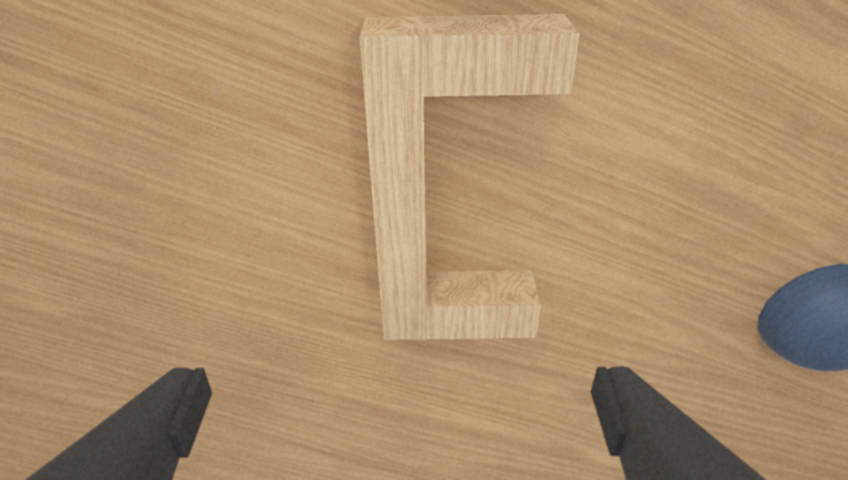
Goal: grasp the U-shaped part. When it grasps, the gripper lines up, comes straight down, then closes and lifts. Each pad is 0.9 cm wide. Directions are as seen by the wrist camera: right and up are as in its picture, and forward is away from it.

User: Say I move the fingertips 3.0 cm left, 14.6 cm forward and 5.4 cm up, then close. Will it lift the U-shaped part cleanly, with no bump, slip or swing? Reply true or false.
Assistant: true

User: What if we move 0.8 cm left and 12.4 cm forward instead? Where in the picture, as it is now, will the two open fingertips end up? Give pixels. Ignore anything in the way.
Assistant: (297, 311) and (493, 310)

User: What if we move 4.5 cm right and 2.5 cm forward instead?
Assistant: (407, 357) and (729, 356)

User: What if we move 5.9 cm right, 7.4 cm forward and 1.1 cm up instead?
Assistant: (448, 299) and (692, 299)

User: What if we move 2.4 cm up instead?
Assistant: (209, 276) and (592, 276)
